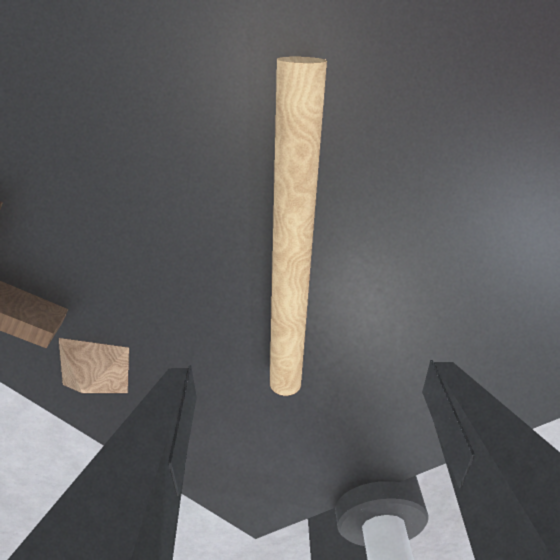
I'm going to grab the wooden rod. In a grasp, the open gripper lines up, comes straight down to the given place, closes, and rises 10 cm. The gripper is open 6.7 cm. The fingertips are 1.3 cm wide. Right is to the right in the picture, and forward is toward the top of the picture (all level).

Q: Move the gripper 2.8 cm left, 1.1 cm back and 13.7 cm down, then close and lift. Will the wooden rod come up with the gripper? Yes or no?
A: No

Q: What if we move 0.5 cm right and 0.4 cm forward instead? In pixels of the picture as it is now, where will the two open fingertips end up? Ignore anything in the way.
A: (211, 370) and (447, 364)

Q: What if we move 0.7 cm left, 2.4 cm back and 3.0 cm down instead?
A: (195, 366) and (372, 362)

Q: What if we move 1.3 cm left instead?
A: (148, 382) and (380, 377)

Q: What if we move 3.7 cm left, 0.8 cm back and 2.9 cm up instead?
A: (24, 500) and (303, 493)
